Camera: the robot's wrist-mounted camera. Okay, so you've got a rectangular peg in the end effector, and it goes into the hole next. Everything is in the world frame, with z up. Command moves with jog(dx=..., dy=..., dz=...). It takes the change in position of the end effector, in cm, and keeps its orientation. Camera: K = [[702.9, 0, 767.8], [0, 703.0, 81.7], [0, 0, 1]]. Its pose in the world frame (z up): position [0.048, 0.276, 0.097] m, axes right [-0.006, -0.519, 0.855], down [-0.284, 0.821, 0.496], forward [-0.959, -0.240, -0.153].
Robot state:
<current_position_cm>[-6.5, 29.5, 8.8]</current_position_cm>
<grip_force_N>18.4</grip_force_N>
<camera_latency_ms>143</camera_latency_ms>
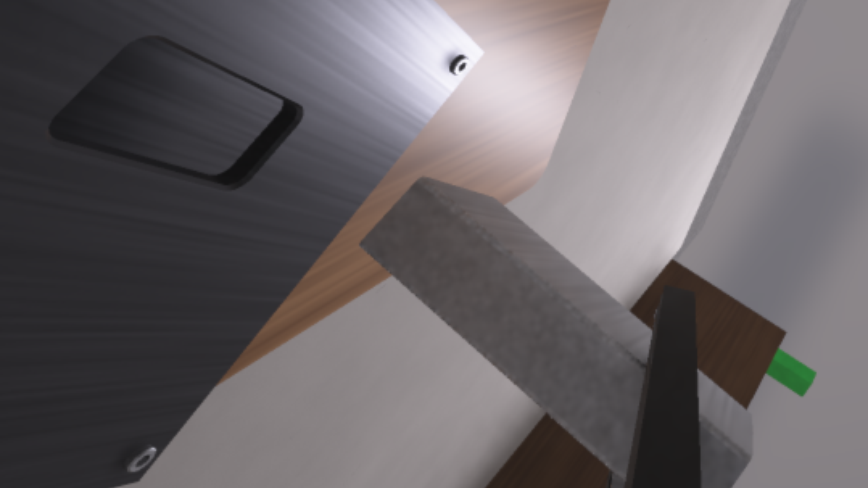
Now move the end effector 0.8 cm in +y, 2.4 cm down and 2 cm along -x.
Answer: jog(dx=-2.0, dy=0.8, dz=-2.4)

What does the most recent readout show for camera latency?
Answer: 143 ms
